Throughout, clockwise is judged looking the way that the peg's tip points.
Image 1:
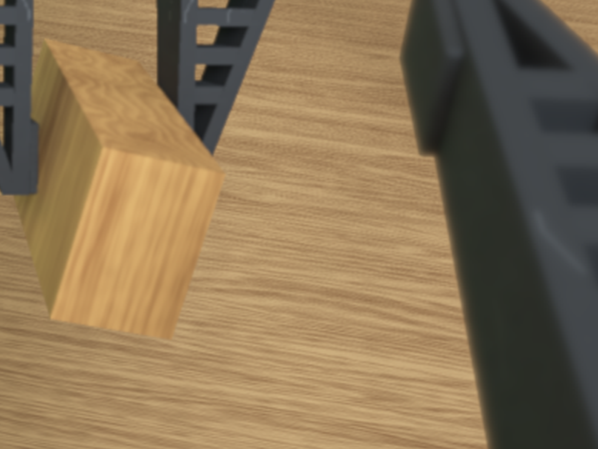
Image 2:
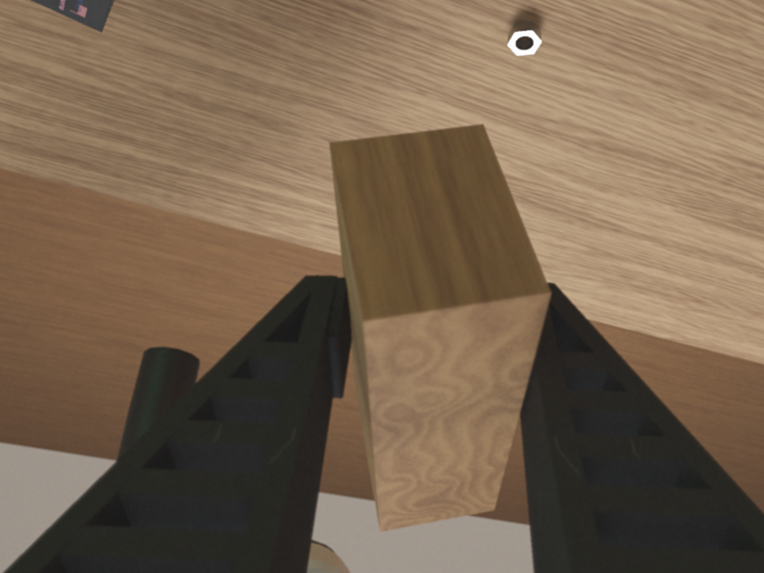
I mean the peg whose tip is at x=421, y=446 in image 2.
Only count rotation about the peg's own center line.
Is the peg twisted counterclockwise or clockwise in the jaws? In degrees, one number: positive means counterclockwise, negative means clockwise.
13

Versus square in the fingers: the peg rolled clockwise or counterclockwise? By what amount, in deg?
counterclockwise, 13°

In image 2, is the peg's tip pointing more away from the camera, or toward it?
away
